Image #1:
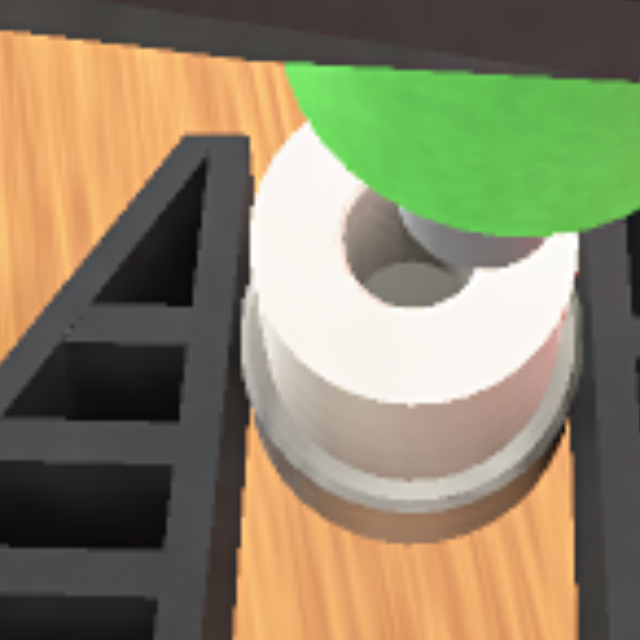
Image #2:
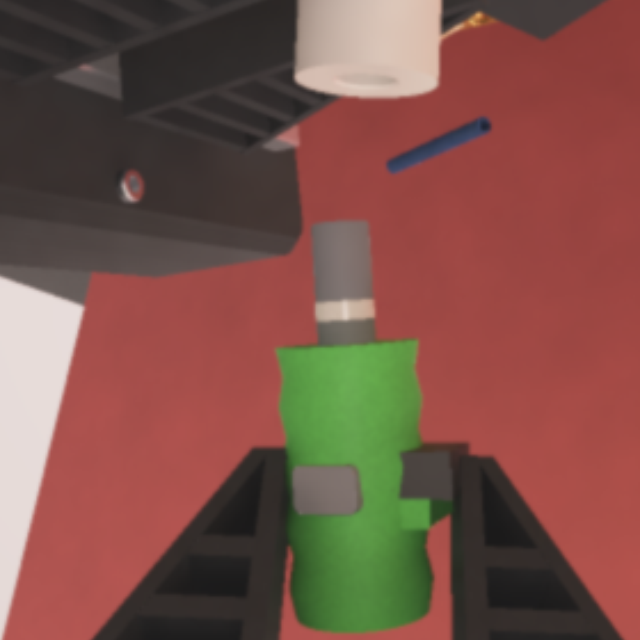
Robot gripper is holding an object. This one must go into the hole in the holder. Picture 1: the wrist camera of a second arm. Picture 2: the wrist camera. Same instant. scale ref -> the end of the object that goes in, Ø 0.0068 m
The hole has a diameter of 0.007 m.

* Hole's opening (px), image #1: (413, 236)
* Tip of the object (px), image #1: (477, 196)
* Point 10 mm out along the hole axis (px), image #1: (414, 160)
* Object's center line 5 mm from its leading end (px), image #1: (488, 139)
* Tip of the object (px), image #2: (339, 223)
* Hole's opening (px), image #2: (366, 81)
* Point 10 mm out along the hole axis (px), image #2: (362, 168)
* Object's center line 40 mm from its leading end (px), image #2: (360, 572)
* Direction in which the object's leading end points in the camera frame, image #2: [-0.06, -1.00, 0.08]
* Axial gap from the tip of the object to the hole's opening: 16.0 mm
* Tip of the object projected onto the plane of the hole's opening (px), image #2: (345, 88)
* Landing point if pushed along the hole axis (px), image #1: (466, 316)

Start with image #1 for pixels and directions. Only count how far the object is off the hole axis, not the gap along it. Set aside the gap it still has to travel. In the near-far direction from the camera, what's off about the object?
It's too near the camera.

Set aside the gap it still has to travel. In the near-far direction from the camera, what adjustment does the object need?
Move it farther from the camera.

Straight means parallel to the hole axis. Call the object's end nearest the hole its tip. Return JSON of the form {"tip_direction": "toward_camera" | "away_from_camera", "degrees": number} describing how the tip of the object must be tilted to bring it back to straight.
{"tip_direction": "away_from_camera", "degrees": 5.5}

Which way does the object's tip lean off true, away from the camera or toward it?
Toward
